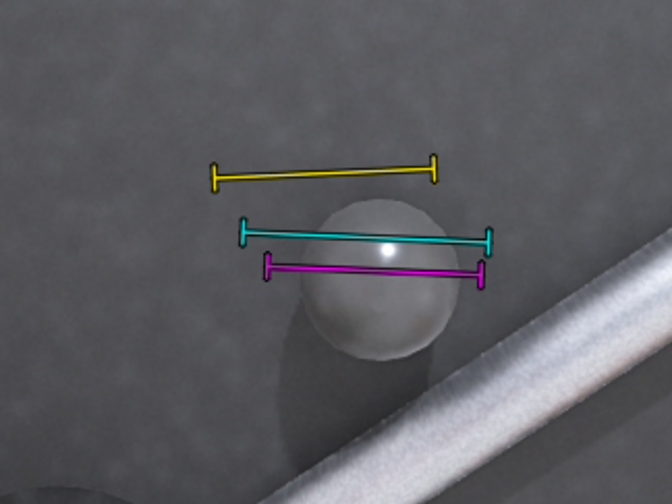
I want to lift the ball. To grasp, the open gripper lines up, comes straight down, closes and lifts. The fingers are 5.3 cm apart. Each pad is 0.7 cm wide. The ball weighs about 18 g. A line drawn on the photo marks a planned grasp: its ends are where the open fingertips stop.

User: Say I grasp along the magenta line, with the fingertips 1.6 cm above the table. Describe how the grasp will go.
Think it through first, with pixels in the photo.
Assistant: Open fingertips: [267, 266] and [481, 275]
Way in: clear.
The fingers overlap it by 2.3 cm from their tips.
Width at the pads: 3.8 cm
Once gripped, the pads press on it head-on.
Weight: about 18 g
Center of mass: [379, 278], 0.1 cm horizontally from the middle of where it's gripped
The pads can hold that.
Answer: It's held firmly, and lifts cleanly.
